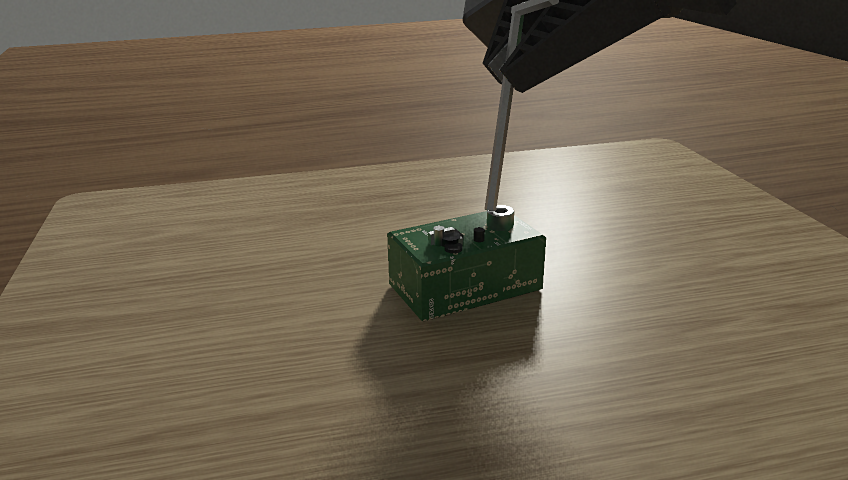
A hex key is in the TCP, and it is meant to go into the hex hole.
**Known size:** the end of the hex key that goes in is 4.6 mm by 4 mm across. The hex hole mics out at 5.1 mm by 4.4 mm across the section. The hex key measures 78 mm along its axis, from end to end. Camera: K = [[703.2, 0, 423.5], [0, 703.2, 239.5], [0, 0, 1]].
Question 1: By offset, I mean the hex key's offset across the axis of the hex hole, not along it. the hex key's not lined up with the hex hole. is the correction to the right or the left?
to the right
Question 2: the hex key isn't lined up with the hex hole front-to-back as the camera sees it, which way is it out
forward, toward the camera
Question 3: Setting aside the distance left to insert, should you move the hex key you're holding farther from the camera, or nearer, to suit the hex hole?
Farther
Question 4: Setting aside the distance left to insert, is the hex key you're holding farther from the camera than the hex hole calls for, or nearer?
Nearer
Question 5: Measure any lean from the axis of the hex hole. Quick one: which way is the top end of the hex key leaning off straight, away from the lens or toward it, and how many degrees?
Away from the lens, 20°
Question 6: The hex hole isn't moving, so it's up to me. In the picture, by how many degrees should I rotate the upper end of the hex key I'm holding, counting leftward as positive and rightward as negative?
6°
